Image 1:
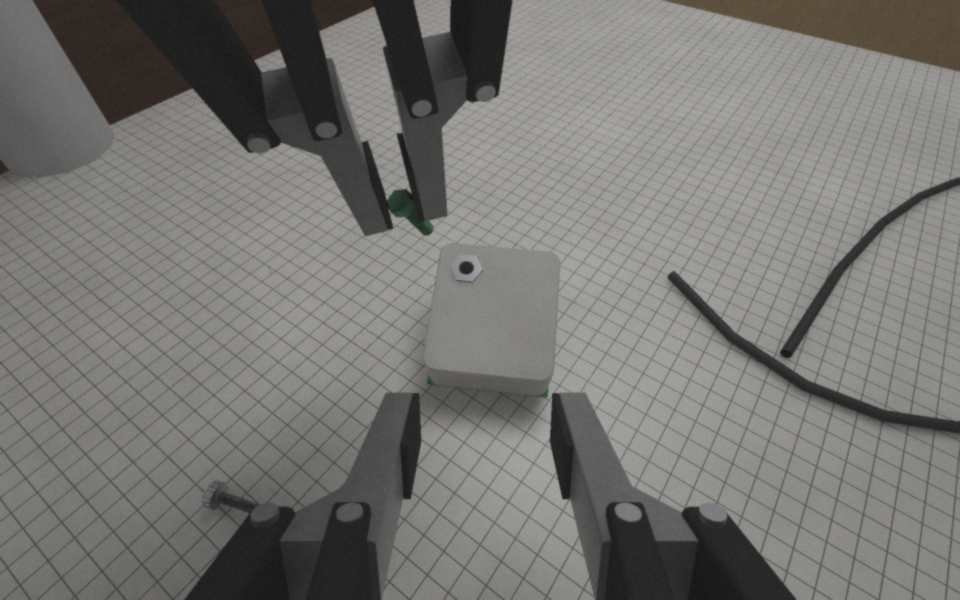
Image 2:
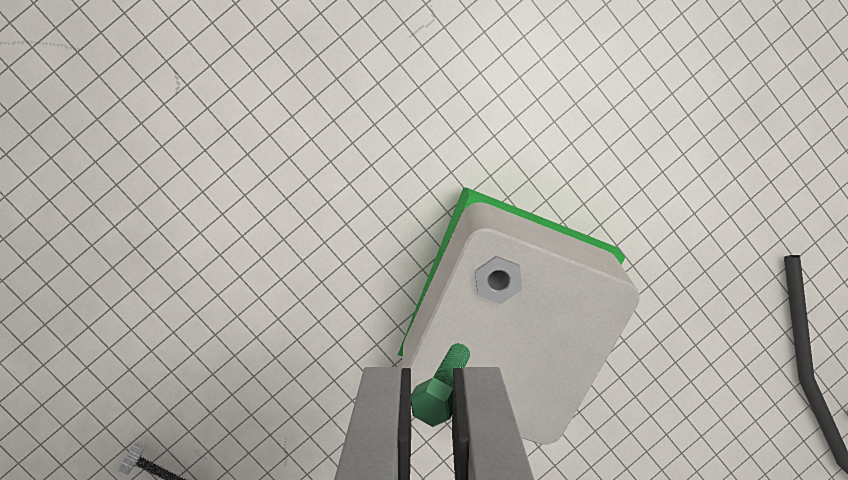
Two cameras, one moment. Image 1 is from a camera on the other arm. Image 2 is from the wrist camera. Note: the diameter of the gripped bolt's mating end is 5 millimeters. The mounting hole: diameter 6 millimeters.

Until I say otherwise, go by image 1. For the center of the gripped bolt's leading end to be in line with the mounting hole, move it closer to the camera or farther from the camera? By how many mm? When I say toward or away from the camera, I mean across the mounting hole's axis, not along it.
Farther, 2.0 mm
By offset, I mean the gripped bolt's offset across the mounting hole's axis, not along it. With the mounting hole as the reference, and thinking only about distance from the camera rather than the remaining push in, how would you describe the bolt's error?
Closer to the camera than the target
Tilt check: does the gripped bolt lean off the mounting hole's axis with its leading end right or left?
Right
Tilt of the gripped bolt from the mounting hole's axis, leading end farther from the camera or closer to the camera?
Farther
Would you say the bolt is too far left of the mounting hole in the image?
Yes
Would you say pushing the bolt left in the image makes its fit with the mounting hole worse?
Yes
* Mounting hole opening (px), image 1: (466, 267)
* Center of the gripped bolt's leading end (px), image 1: (427, 229)
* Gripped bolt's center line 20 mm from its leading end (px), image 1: (401, 203)
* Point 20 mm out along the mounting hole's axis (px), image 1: (463, 243)
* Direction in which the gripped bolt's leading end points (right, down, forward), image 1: [0.33, 0.29, 0.90]
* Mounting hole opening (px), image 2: (498, 280)
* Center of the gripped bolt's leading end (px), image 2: (460, 352)
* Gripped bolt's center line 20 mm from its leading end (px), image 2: (432, 402)
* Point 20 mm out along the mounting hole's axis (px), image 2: (507, 314)
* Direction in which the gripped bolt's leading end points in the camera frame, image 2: [0.32, -0.35, 0.88]
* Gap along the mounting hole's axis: 36.9 mm
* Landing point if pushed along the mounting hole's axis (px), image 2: (453, 283)
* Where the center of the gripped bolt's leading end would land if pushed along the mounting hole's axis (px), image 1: (438, 276)
